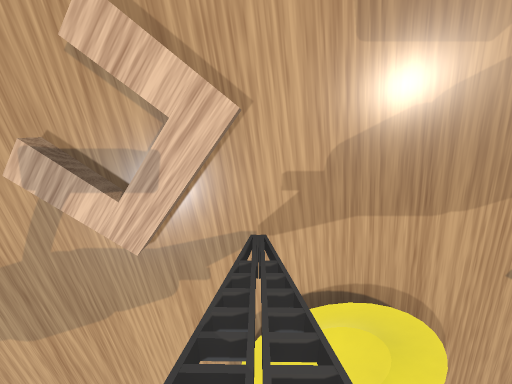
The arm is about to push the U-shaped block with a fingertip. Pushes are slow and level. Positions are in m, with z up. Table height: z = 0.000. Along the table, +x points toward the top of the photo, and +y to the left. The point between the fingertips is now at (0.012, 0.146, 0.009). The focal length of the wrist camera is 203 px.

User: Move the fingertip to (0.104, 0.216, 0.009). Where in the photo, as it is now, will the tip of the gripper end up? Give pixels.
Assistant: (132, 91)

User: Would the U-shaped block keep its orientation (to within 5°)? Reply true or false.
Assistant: false

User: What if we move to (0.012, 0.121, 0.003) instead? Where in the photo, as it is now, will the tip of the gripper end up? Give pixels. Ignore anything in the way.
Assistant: (293, 235)

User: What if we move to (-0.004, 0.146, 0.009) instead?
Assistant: (258, 260)
